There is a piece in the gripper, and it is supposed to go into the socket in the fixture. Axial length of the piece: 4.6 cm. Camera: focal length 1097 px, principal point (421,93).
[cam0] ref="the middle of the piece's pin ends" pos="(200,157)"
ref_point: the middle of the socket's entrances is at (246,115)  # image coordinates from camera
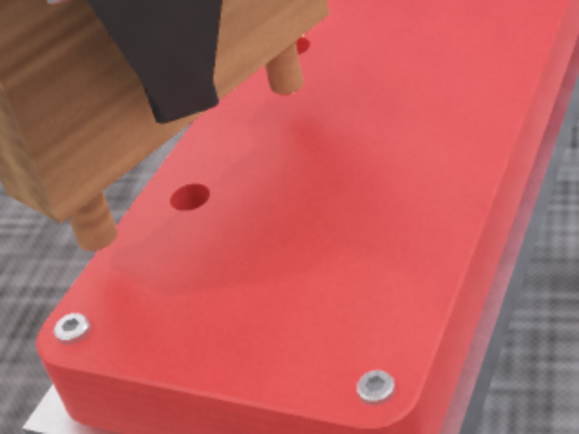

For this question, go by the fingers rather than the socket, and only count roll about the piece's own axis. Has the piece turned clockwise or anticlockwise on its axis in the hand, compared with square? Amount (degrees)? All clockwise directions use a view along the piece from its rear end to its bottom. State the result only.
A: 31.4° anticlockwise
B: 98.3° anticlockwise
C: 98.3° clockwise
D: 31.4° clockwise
A

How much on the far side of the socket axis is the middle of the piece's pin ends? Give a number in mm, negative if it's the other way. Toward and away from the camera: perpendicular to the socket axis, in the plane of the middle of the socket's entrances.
-14.0

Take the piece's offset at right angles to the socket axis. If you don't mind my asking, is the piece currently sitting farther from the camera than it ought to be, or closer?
closer

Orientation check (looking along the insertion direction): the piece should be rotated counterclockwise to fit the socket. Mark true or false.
True

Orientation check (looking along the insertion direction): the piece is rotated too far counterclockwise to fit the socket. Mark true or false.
False

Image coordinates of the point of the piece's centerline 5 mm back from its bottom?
(192,133)

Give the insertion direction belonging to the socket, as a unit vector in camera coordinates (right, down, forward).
[0.11, 0.80, 0.60]

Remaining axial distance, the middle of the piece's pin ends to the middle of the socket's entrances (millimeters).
4.6 mm

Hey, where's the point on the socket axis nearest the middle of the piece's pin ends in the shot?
(240,94)

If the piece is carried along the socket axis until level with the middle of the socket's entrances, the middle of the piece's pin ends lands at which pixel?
(206,179)

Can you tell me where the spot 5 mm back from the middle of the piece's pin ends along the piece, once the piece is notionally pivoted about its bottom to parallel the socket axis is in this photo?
(192,133)
